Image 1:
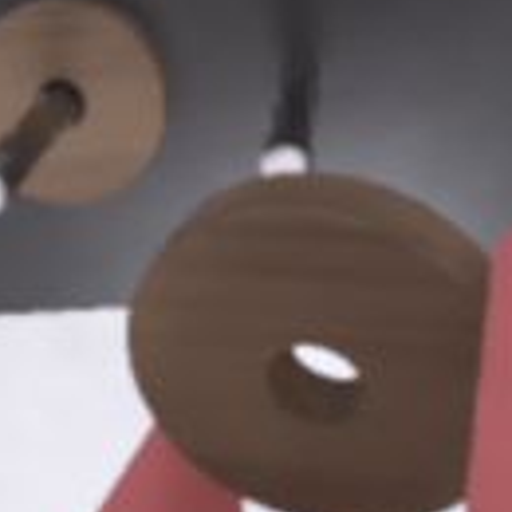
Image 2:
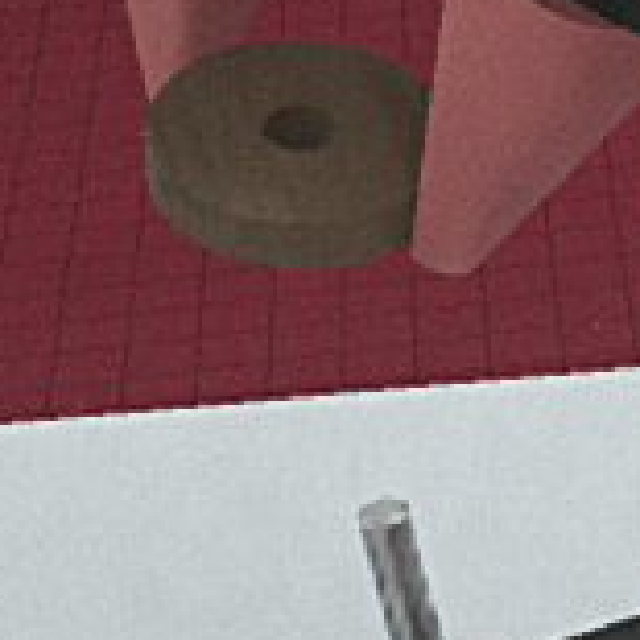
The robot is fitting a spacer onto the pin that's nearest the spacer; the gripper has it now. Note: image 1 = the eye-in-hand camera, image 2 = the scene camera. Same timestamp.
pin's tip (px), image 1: [284, 174]
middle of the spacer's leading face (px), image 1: [334, 339]
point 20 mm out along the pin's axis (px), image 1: [275, 229]
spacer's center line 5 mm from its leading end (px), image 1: [321, 371]
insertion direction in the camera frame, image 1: [0.00, -0.43, 0.90]
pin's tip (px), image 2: [381, 508]
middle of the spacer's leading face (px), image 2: [300, 174]
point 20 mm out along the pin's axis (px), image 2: [346, 378]
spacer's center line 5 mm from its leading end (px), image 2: [300, 143]
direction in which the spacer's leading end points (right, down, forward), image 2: [-0.13, 0.70, 0.70]
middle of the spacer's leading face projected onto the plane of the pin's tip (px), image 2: [382, 480]
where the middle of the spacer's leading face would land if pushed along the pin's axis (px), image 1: [338, 182]

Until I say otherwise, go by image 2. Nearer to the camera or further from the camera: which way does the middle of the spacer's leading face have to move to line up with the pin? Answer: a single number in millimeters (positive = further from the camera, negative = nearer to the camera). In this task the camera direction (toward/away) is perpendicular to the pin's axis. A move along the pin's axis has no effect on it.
-7

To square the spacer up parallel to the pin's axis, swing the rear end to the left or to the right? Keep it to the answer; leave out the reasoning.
left

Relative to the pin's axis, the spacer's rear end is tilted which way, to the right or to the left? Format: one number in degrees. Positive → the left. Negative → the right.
-11

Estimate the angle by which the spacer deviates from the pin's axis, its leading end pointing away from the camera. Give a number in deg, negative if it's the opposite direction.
14
